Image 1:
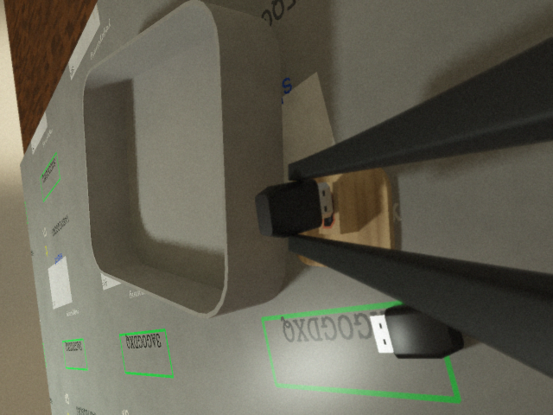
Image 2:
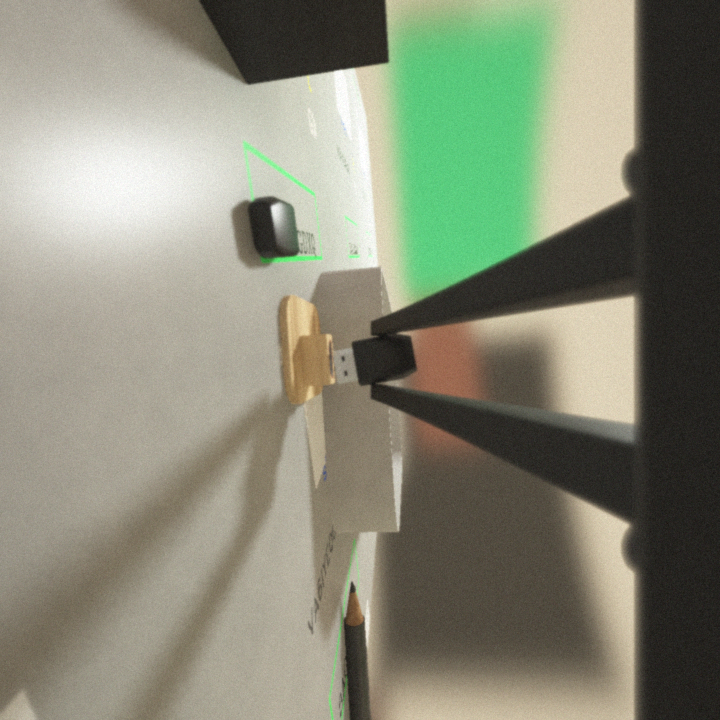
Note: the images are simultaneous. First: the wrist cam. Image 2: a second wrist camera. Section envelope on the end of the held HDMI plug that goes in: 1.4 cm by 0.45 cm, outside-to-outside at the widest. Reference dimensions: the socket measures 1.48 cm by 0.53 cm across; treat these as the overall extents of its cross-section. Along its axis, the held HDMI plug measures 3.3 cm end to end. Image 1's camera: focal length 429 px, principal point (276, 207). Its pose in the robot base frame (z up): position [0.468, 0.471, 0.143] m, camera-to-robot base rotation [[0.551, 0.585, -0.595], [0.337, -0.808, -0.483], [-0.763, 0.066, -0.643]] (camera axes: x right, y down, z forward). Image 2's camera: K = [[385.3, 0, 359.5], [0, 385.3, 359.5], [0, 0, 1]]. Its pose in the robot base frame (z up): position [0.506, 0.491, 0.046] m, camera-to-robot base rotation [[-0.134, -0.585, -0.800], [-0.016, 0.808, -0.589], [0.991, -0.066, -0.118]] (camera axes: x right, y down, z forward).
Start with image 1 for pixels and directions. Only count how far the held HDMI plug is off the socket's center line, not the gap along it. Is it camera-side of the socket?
Yes.
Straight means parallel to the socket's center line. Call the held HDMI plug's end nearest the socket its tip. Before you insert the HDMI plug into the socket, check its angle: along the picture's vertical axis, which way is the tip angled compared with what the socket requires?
Up
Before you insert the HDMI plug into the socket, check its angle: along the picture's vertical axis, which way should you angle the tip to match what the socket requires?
Down
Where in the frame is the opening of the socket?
(327, 208)
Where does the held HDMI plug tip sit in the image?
(327, 199)
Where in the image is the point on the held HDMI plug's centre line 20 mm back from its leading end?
(291, 208)
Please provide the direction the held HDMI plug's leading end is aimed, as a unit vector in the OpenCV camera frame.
[0.75, -0.18, 0.63]
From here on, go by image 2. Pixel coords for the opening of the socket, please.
(330, 359)
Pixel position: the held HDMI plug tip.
(335, 367)
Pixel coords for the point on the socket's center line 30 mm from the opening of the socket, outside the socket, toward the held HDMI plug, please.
(401, 354)
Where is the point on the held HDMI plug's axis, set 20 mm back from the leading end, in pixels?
(382, 359)
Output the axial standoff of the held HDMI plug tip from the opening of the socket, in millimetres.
2.2
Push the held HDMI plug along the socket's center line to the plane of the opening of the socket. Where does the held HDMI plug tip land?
(330, 368)
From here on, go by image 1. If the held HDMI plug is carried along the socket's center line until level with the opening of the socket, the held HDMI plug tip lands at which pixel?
(331, 199)
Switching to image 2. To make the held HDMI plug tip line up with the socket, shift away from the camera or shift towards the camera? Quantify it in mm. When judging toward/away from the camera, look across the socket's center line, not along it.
2.3 mm away
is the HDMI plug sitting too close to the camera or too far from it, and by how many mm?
too close to the camera, 2.3 mm
